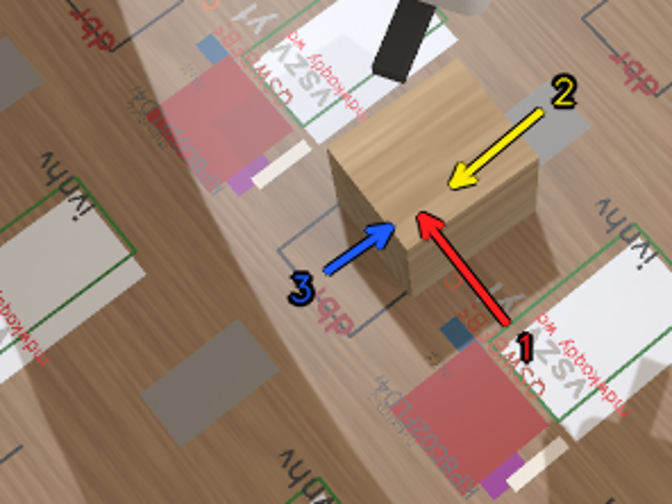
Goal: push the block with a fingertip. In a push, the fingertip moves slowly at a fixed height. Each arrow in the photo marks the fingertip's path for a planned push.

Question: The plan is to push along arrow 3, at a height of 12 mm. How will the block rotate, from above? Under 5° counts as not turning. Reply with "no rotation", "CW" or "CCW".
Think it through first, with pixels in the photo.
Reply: The push goes from (327, 270) to (389, 227).
In the photo, it goes mostly right.
The center of mass is at (434, 179). Projected to the push's height, it's at (435, 195).
The push's line passes through the center of mass.
Pushing right, through the center of mass, slides it with almost no turn.
Answer: no rotation
